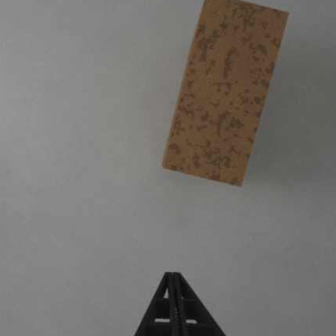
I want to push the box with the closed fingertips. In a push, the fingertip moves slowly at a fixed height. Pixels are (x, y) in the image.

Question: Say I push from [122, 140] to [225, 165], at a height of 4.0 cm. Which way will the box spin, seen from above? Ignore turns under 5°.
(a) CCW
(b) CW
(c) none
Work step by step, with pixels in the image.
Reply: In the image, it goes mostly right.
The center of mass is at [212, 104].
The push's line passes below the center of mass.
Pushing right, below the center of mass, turns it counterclockwise.
Answer: a
